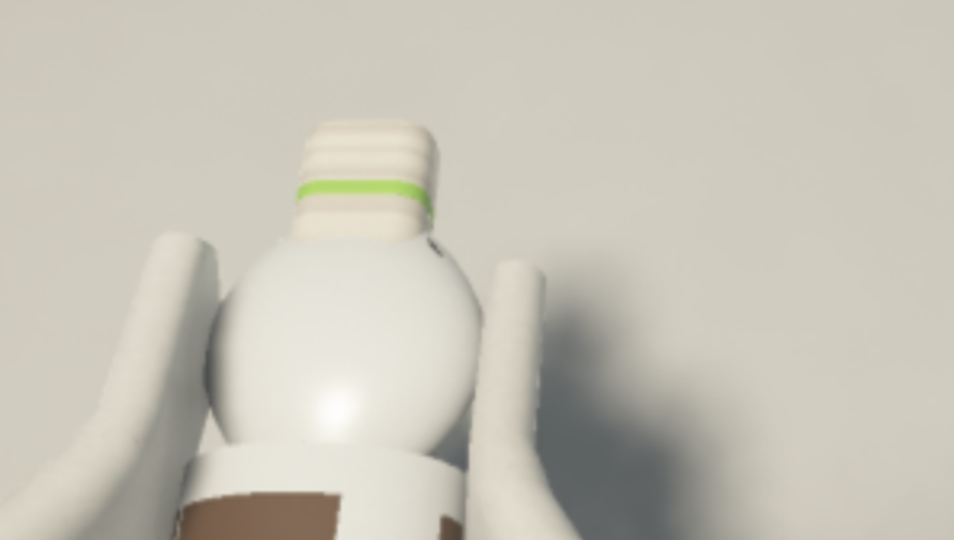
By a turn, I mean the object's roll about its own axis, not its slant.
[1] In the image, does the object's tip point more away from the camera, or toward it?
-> Away
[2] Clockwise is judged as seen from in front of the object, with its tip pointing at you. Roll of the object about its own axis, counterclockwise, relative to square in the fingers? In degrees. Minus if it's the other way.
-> -9
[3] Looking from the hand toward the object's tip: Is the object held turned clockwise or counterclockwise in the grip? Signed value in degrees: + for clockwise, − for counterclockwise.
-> -9
